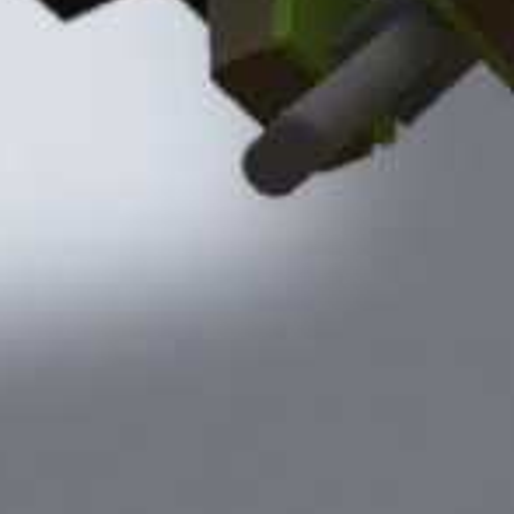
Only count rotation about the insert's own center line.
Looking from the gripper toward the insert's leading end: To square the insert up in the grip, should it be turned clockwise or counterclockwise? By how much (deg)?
18.5° counterclockwise

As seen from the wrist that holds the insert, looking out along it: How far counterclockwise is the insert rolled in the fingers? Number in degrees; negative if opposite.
-18.5

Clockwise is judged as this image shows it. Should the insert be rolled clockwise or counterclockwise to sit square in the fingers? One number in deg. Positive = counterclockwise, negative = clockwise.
-18.5

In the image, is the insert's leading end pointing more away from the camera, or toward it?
Toward

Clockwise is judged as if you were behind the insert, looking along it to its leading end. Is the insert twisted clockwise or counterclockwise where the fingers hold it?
Clockwise
